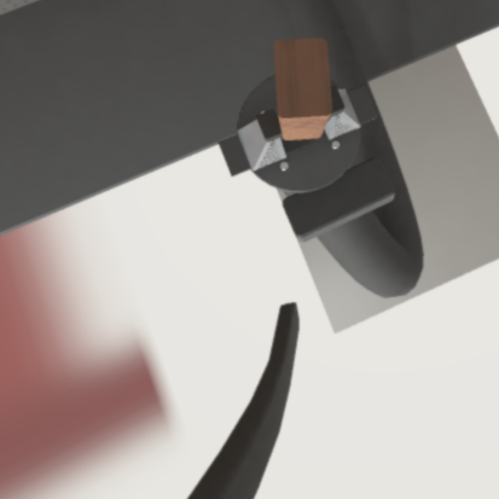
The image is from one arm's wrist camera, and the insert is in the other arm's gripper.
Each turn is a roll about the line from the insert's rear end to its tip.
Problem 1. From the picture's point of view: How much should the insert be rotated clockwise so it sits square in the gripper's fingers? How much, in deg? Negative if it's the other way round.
-18

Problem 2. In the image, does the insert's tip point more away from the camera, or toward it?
Toward

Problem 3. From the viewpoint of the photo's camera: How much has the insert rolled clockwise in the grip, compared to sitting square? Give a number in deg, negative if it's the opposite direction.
+18
